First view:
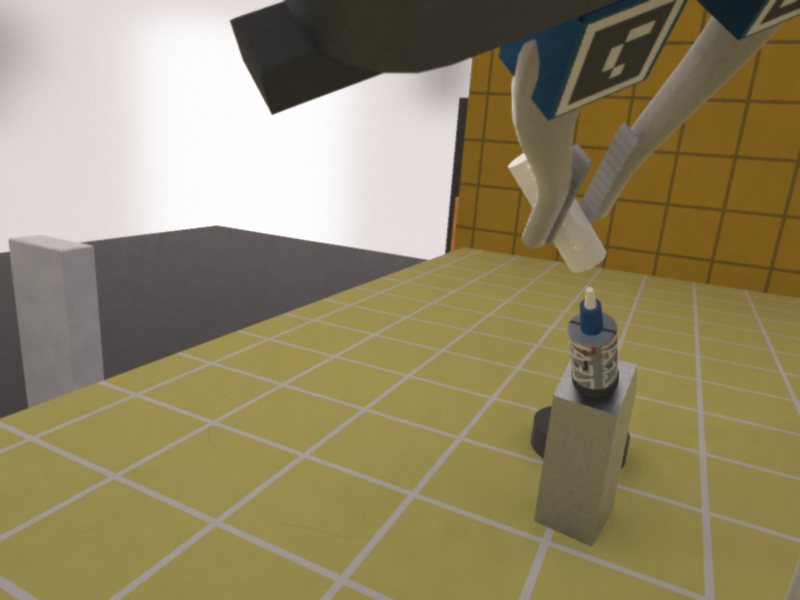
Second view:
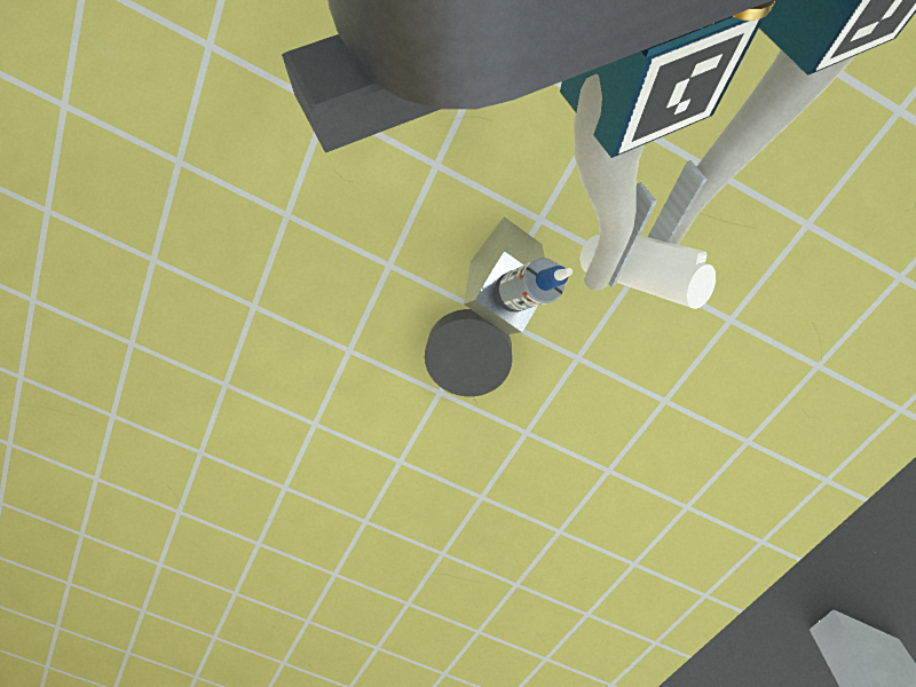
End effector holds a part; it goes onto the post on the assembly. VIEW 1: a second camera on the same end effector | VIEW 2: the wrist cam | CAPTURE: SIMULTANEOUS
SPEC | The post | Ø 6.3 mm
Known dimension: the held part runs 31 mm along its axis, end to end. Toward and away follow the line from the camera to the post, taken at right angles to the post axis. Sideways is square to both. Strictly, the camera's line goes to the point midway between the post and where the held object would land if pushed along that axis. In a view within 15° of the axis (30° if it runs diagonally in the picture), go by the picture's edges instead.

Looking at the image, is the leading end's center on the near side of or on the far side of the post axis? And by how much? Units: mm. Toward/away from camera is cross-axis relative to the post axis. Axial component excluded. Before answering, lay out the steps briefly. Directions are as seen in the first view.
The first view: leading end at [588, 261], post at [589, 289]
The second view: leading end at [593, 253], post at [569, 271]
Let g be the gap along the axis, d the offset away from the first view's camera, and s the offset to the right in the first view
s ≈ 0.2 mm
In the first view it looks 7.0 mm out along the axis: 0.69 g + 0.72 d = 7.0
In the second view it looks 6.9 mm out along the axis: 0.48 g - 0.46 d - 0.75 s = 6.9
Solving: g = 12.5 mm, d = -2.3 mm
Final answer: 2.3 mm to the near side
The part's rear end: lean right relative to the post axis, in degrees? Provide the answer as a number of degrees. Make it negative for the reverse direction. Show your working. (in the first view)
Leading end at [588, 261]
10 mm back along its center line: [569, 229]
If it were straight, that would be at [586, 231]
The difference has a component of 17.5 px left
At about 4.35 px/mm, that's 17.5 / 4.35 = 4.0 mm
Its rear end leans asin(4.0 / 10) = 24° that way, so its leading end points right
Final answer: -24
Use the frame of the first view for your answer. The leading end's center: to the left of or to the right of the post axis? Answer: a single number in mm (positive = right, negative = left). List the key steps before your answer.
Leading end at [588, 261], post at [589, 289]
Gap along the axis ≈ 12.5 mm
Pushed straight on, it lands at [590, 296]
Its miss has a component of 0.9 px right
Scale that way ≈ 3.96 px/mm
Offset = 0.9 / 3.96 = 0.2 mm
Final answer: 0.2
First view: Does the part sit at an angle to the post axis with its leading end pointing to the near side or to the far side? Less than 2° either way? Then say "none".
Near side
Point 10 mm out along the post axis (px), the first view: [587, 262]
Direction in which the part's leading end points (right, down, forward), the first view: [0.56, 0.79, 0.26]
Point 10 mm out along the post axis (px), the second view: [587, 265]
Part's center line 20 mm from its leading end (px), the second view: [658, 273]
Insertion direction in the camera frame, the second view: [-0.27, 0.05, 0.96]
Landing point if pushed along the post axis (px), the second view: [570, 262]
